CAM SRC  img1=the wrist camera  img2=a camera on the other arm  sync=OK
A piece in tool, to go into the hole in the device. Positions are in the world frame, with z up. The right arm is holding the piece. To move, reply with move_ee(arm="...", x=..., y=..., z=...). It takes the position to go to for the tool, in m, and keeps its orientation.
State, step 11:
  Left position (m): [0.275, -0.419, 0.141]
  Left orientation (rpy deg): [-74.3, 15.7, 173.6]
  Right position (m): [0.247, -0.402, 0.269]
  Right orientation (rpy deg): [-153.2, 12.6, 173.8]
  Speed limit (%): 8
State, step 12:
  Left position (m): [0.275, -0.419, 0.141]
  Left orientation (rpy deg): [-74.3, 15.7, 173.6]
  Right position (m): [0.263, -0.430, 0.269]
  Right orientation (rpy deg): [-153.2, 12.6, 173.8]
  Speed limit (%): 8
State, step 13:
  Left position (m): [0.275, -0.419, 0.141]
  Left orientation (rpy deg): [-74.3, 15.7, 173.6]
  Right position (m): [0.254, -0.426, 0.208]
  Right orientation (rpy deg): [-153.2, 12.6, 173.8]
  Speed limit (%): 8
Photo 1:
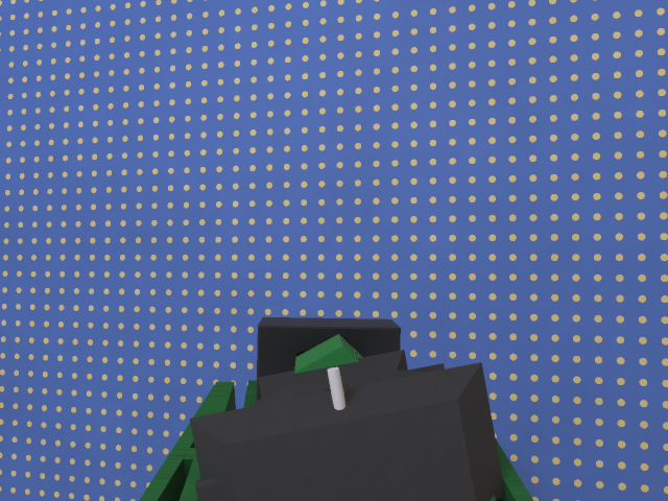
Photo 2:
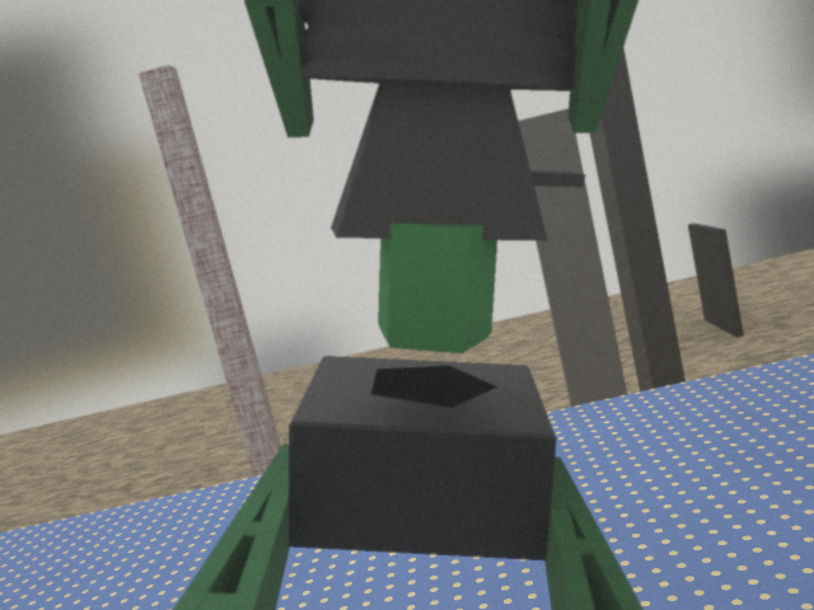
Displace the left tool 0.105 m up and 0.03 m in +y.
move_ee(arm="left", x=0.275, y=-0.389, z=0.246)
